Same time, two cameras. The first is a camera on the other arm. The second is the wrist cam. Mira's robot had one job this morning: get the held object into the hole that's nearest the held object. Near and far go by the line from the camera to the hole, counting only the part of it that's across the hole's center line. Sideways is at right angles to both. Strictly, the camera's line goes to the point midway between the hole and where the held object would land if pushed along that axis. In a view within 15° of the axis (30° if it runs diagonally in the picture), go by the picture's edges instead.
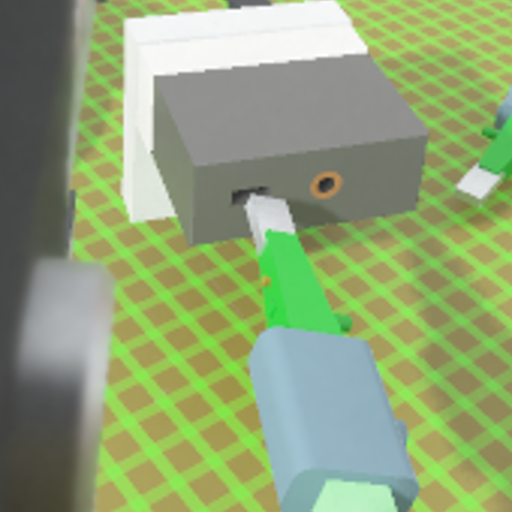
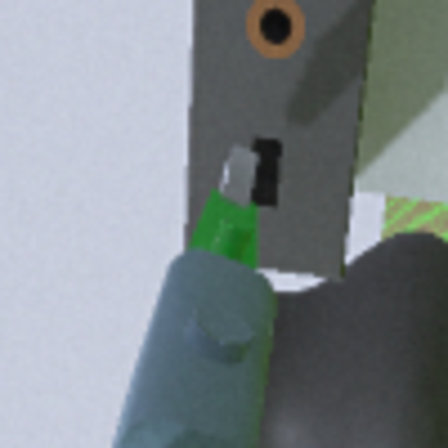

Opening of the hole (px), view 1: (250, 195)
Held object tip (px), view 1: (265, 202)
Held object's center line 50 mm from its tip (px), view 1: (317, 382)
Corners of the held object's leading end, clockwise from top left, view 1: (251, 194), (284, 200), (279, 211), (246, 205)
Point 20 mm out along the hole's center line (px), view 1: (280, 255)
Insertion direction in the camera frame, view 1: [-0.29, -0.45, 0.84]
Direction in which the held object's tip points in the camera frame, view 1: [-0.16, -0.46, 0.87]
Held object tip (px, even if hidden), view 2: (236, 177)
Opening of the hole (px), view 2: (265, 172)
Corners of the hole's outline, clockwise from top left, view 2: (252, 136), (282, 140), (276, 207), (248, 204)
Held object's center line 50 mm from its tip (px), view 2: (192, 383)
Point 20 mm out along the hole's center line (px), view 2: (254, 216)
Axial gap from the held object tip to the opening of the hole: 7 mm
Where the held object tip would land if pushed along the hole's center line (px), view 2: (240, 163)
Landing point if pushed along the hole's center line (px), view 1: (255, 183)

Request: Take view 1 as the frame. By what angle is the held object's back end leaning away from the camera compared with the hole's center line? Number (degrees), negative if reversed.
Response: -3

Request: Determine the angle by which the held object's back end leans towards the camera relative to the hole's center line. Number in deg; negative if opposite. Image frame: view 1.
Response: +3

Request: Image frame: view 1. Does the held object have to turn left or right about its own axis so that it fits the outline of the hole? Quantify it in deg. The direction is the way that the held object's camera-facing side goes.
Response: Left, 16°

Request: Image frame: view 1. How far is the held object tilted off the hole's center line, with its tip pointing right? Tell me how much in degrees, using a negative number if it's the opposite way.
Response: +7

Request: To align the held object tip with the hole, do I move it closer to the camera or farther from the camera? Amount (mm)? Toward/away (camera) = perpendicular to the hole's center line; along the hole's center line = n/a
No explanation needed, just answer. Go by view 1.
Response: Farther, 3 mm

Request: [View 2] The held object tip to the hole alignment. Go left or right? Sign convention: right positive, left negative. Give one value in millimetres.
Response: +3

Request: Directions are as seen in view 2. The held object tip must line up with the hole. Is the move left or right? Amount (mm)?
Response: Right, 3 mm

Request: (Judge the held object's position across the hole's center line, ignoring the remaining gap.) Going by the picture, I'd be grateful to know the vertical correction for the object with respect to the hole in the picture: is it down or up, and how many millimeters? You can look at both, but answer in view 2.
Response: Down, 1 mm

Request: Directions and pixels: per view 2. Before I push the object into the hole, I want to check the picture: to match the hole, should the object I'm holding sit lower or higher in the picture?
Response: lower
